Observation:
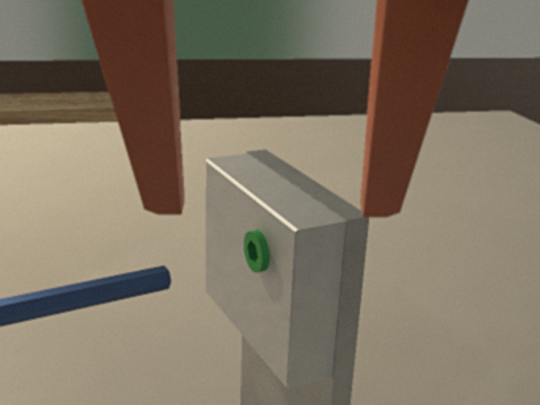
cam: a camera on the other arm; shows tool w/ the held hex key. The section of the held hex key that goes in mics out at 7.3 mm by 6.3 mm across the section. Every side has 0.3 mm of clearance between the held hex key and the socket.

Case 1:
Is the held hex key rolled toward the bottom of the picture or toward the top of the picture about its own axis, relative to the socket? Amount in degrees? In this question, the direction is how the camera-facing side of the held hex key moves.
Down, 1.3 degrees

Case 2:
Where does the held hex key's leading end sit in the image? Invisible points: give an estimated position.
x=167, y=276

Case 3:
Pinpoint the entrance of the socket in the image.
x=252, y=252

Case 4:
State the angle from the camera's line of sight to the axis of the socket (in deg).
66.4 degrees

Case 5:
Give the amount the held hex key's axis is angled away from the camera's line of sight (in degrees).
71.7 degrees

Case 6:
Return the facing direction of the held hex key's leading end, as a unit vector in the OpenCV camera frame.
[0.86, -0.16, 0.48]

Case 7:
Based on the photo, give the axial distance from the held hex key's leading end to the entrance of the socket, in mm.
29.2 mm

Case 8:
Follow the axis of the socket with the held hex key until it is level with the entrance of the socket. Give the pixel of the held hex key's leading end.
x=255, y=259
